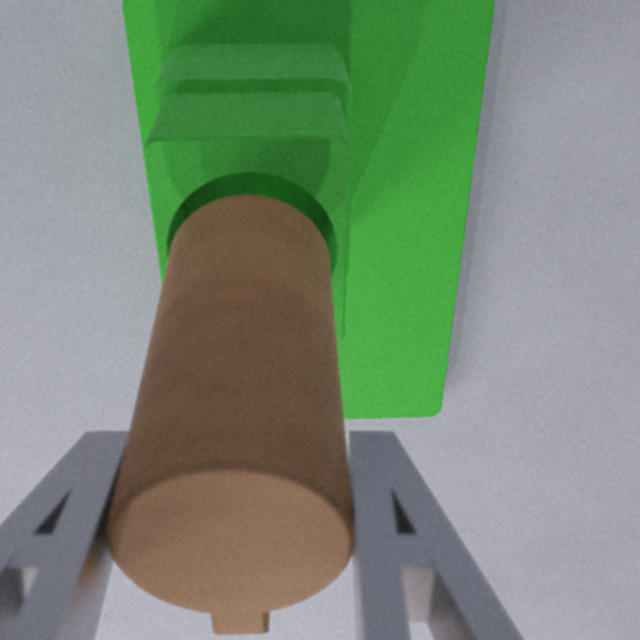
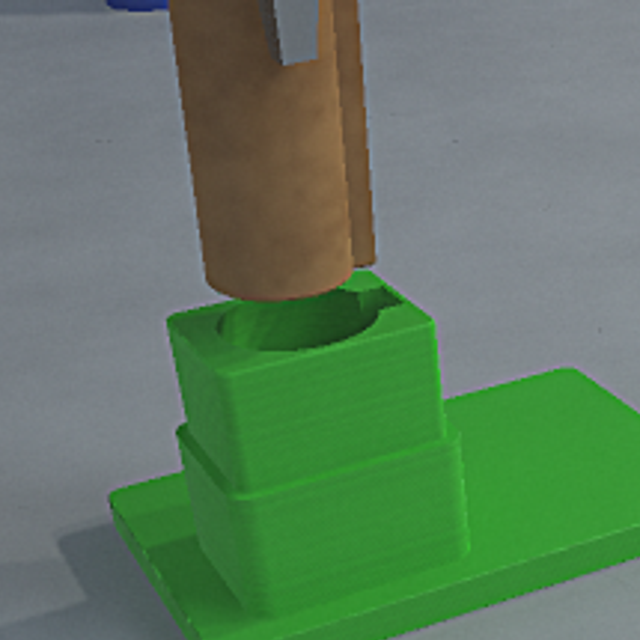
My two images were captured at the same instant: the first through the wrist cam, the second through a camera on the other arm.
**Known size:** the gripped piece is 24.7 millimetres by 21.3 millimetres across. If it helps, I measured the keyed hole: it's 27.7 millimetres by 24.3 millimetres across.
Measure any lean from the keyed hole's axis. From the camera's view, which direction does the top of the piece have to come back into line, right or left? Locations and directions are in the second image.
Left

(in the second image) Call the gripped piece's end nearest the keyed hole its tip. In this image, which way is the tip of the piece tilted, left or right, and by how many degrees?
Left, 2.8 degrees

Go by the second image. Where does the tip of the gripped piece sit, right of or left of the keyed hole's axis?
Left

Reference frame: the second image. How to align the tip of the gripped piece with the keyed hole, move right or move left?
Right
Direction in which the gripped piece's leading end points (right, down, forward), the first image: [-0.03, -0.63, 0.78]
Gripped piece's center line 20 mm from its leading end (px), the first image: (244, 361)

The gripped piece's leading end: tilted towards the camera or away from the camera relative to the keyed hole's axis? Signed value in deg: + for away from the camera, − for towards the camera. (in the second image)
-0.6
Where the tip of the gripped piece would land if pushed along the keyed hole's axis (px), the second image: (286, 321)
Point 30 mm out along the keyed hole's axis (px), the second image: (265, 108)
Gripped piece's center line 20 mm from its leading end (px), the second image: (264, 134)
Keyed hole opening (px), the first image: (252, 253)

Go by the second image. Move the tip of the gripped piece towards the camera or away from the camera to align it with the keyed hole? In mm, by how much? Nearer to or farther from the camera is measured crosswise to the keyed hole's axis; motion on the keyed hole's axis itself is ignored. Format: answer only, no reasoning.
1 mm away
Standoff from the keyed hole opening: 7 mm
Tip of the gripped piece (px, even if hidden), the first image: (250, 265)
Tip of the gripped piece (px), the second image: (279, 276)
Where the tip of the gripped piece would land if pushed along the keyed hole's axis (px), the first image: (251, 241)

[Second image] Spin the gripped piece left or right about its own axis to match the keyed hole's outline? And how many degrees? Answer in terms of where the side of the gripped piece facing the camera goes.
0.3° right

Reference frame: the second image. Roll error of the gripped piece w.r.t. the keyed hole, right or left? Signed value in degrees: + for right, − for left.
-0.3
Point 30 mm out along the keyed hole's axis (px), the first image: (244, 385)
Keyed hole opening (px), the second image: (298, 318)

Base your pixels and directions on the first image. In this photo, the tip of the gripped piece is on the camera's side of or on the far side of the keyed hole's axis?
Camera's side

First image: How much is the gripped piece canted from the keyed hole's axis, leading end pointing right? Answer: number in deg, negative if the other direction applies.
0.0
